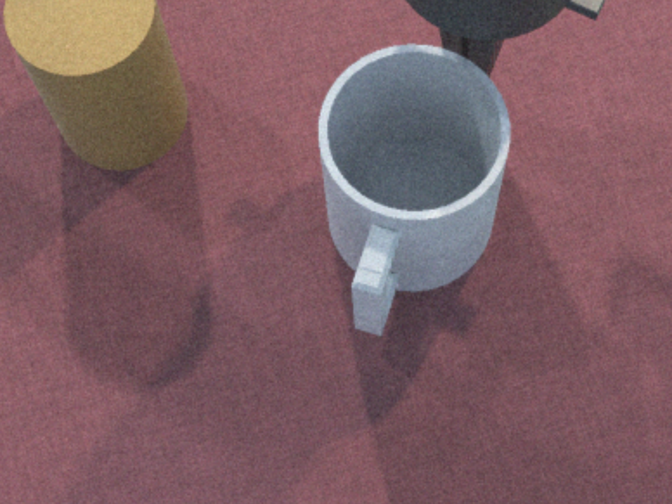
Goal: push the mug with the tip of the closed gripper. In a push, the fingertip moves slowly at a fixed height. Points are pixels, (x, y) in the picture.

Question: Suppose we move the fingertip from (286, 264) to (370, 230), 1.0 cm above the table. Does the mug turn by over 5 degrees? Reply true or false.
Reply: false
